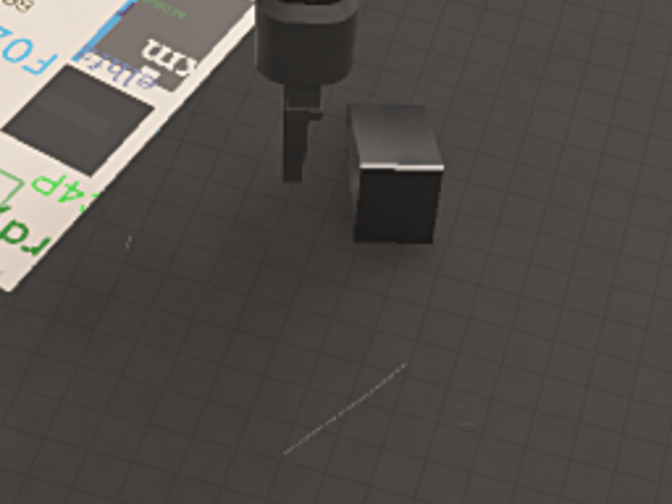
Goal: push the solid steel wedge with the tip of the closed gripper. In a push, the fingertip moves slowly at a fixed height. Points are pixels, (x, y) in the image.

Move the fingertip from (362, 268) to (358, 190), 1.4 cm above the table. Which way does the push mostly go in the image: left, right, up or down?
up

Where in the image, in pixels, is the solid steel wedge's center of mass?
(393, 168)

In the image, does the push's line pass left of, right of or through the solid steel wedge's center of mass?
Left of it

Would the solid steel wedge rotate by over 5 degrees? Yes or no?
Yes
